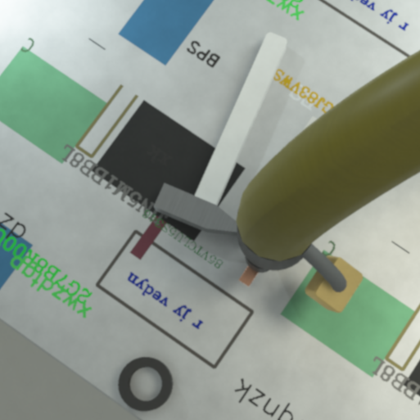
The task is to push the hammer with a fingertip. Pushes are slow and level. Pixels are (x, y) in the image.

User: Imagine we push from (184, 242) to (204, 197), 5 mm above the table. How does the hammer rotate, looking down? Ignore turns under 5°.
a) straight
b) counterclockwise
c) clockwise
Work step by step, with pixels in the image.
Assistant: In the image, it goes mostly up.
The center of mass is at (201, 201).
The push's line passes through the center of mass.
Pushing up, through the center of mass, slides it with almost no turn.
Answer: a
